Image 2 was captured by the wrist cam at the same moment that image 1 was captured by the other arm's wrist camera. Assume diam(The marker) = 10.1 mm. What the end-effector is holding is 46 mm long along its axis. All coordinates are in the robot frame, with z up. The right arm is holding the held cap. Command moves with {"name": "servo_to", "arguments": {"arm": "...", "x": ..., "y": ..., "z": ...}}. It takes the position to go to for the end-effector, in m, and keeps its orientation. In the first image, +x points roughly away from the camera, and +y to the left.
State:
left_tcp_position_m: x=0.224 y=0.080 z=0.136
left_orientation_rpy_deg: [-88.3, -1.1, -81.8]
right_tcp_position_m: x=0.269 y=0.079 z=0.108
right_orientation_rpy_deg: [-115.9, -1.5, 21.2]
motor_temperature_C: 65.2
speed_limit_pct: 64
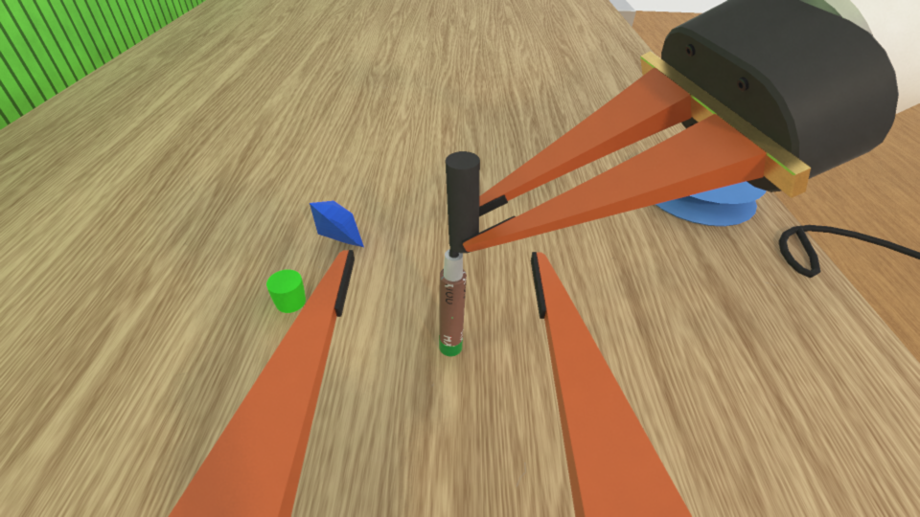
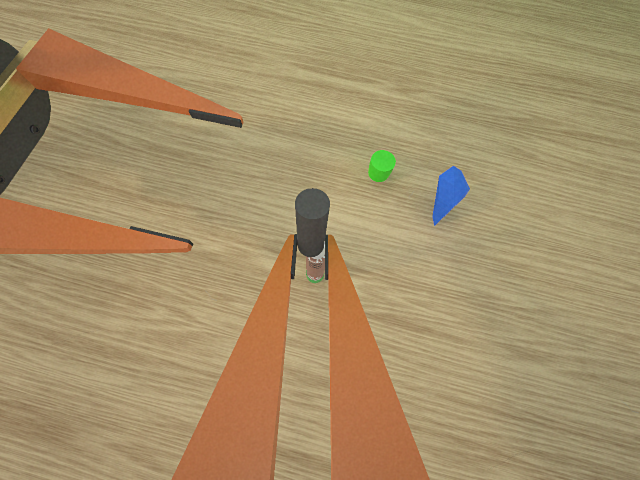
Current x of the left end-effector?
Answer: 0.224
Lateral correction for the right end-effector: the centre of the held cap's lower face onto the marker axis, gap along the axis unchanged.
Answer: {"name": "servo_to", "arguments": {"arm": "right", "x": 0.271, "y": 0.084, "z": 0.108}}
